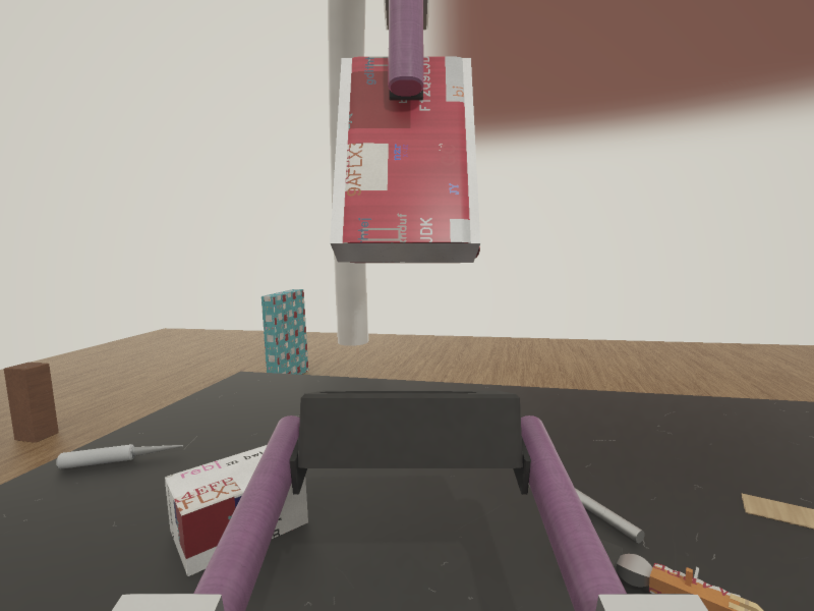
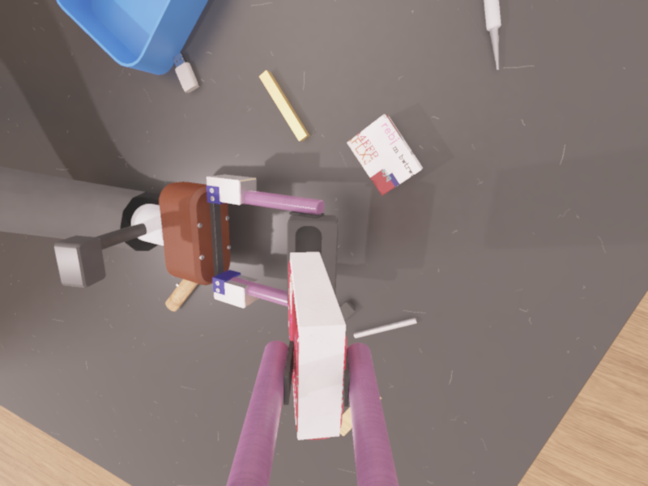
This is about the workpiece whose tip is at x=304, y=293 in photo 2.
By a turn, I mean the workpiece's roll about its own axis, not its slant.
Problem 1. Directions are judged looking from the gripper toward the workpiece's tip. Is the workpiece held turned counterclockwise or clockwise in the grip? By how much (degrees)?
0 degrees
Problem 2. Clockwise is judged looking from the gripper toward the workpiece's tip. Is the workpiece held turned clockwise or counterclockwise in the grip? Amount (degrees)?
0 degrees
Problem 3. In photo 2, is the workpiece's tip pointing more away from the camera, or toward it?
Away
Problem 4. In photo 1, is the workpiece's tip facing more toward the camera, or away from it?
Toward
